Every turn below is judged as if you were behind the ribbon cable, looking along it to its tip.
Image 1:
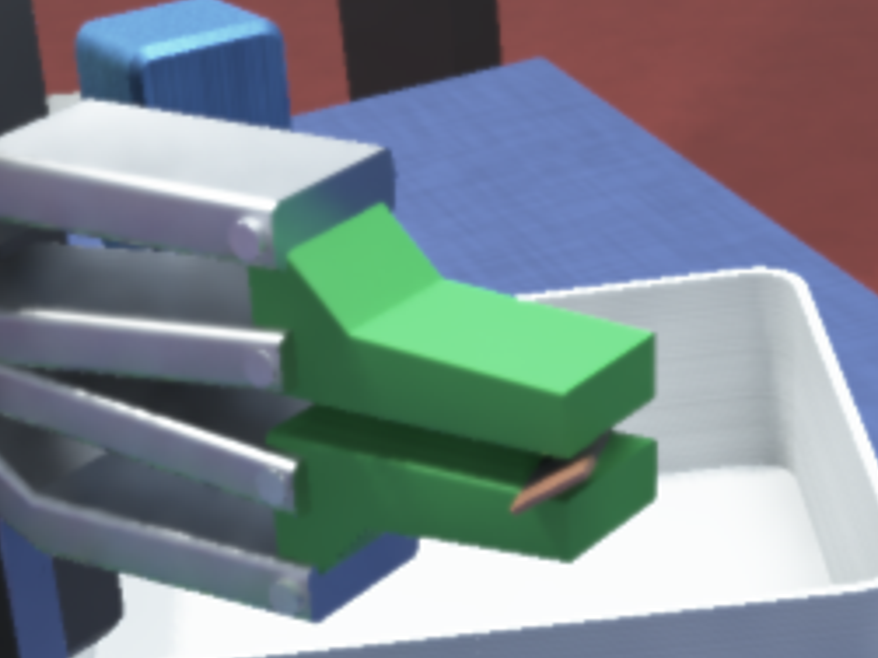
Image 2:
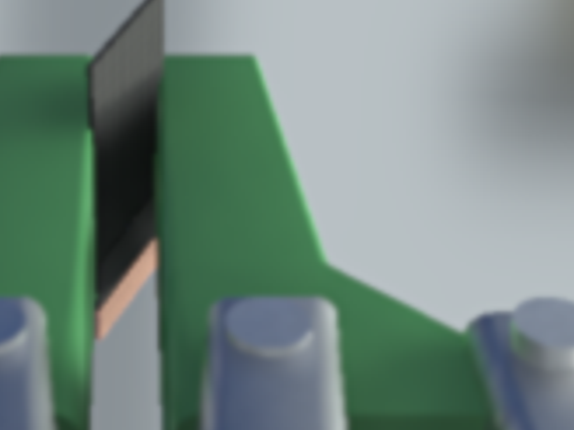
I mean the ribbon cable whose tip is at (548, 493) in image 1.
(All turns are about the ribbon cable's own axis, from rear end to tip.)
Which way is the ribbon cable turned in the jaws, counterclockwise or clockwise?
Clockwise
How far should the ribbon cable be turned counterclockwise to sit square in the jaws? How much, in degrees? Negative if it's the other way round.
+31
